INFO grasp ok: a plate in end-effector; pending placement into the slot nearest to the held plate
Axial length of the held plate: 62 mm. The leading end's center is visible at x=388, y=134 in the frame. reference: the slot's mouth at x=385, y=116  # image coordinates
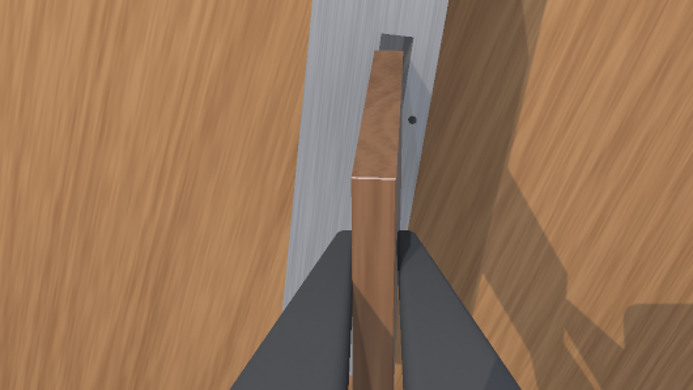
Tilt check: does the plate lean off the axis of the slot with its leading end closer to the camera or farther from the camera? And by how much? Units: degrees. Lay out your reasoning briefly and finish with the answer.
If it were straight, the plate would be seen about 31° from end-on
It's seen about 24° from end-on
Its rear end leans 31 - 24 = 7° closer to the camera, so its leading end points farther from the camera
=> Farther, 7°
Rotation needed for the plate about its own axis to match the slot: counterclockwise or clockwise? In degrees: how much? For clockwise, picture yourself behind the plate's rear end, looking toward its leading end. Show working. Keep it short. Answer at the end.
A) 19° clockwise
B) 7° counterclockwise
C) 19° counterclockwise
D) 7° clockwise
Across its leading end, its midline runs from x=374, y=134 to x=401, y=135
Matched to the slot, that would run from x=374, y=132 to x=401, y=136
So it's rolled about 7° counterclockwise
=> D
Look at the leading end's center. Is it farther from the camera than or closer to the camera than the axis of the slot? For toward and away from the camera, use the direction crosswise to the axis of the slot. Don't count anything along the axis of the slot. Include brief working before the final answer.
Leading end at x=388, y=134, slot at x=385, y=116
Gap along the axis ≈ 4.4 mm
Pushed straight in, it lands at x=387, y=125
Its miss has a component of 9.0 px farther from the camera
Scale that way ≈ 3.64 px/mm
Offset = 9.0 / 3.64 = 2.5 mm
=> Farther
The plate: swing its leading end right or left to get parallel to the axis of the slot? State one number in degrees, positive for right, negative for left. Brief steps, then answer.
Leading end at x=388, y=134
50 mm back along its center line: x=377, y=255
If it were straight, that would be at x=390, y=285
The difference has a component of 12.5 px left
At about 5.87 px/mm, that's 12.5 / 5.87 = 2.1 mm
Its rear end leans asin(2.1 / 50) = 2° that way, so its leading end points right
=> -2
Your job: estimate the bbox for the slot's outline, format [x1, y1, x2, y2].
[359, 33, 413, 191]
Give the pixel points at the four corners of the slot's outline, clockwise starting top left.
x=381, y=33, x=413, y=37, x=389, y=191, x=359, y=188
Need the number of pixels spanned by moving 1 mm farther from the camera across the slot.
3.7
